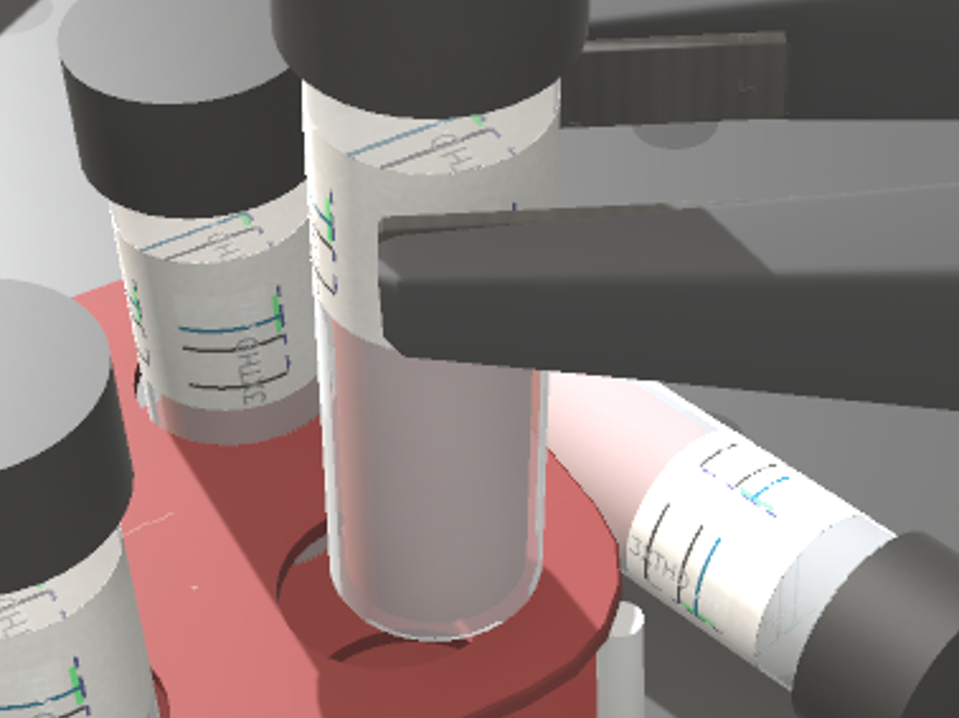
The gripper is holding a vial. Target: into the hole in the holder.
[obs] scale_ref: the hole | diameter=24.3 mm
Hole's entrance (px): [392, 581]
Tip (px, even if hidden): [436, 564]
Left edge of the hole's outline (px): [276, 592]
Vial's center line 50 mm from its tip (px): [432, 199]
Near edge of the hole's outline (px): [399, 668]
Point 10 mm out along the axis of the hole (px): [385, 514]
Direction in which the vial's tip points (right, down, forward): [-0.02, 0.67, 0.74]
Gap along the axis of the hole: 3 mm
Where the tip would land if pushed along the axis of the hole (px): [437, 582]

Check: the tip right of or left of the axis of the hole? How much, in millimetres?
Right, 5 mm

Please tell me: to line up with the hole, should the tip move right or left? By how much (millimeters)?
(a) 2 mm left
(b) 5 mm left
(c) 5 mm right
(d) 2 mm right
b

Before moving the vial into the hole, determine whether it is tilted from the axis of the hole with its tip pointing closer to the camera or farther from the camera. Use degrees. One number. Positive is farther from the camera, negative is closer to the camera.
4

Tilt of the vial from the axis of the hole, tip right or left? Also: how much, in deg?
Left, 3°
